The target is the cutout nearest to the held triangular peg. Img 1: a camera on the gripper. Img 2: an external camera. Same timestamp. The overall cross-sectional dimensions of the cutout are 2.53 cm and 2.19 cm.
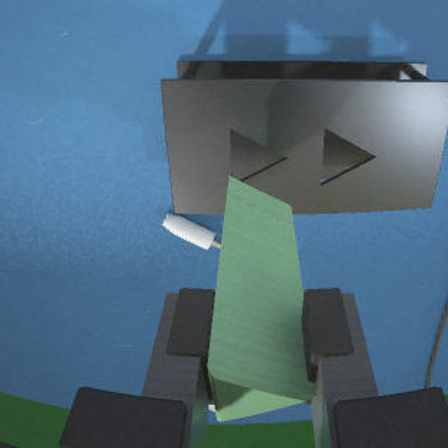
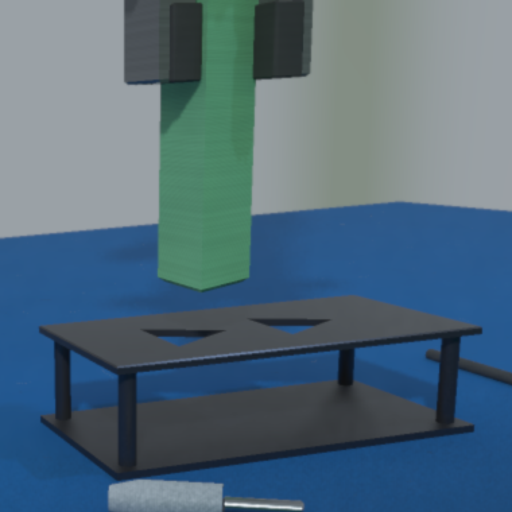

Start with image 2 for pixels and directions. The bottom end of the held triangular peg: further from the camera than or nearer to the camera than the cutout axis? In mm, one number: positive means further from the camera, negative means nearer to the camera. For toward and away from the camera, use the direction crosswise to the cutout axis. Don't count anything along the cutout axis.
-8.8
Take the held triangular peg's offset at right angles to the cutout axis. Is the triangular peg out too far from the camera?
No
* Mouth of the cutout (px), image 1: [249, 158]
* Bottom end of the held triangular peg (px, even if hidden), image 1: [250, 204]
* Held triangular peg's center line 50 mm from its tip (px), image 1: [248, 308]
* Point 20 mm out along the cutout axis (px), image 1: [248, 185]
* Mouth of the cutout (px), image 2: [181, 335]
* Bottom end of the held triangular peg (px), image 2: [202, 285]
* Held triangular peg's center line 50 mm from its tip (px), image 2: [206, 98]
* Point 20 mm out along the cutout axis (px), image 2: [182, 266]
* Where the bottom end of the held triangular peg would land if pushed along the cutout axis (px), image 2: [201, 341]
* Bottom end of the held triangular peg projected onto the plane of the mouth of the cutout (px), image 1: [251, 182]
